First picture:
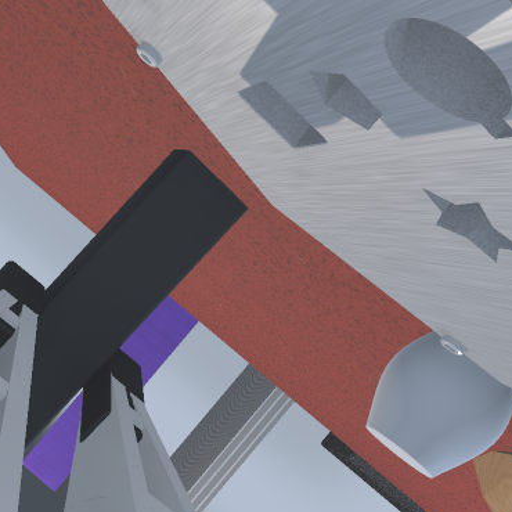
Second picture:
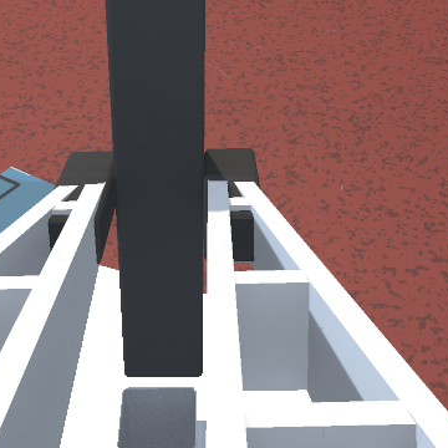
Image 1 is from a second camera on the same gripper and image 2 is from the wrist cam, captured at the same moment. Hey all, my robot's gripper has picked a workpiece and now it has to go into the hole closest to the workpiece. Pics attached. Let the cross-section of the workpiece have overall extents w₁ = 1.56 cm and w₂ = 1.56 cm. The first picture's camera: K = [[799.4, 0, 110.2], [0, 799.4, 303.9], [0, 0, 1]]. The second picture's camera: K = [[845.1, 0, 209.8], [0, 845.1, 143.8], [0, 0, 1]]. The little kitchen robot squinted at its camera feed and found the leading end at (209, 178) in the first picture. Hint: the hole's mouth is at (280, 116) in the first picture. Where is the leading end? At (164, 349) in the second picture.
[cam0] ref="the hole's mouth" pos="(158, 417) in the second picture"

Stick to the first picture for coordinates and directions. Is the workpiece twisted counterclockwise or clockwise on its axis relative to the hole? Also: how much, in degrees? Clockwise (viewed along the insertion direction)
0°
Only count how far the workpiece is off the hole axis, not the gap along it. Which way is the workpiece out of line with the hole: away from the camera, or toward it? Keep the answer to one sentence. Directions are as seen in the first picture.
It is out of line away from the camera.
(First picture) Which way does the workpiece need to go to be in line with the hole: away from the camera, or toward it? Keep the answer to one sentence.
It needs to go toward the camera.
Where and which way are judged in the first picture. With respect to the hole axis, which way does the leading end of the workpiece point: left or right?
right
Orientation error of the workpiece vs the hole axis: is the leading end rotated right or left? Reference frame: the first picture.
right
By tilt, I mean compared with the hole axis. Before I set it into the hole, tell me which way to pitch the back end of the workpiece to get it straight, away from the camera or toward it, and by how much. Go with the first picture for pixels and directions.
Toward the camera by 5°
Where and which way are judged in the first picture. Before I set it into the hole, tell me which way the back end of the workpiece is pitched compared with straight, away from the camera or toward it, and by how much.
Away from the camera by 5°
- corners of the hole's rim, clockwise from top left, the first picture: (236, 93), (265, 81), (328, 142), (293, 148)
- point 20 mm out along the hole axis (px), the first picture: (211, 198)
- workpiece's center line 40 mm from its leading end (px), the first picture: (68, 331)
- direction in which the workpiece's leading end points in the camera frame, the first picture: [0.68, -0.73, -0.06]
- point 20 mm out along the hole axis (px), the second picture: (153, 351)
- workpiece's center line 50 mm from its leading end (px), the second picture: (160, 135)
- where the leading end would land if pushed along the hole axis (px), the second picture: (168, 404)
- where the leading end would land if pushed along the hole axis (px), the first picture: (266, 111)
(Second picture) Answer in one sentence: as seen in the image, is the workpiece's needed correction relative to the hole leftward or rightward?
Its needed correction is leftward.
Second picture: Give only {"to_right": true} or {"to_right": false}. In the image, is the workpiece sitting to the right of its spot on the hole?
{"to_right": true}
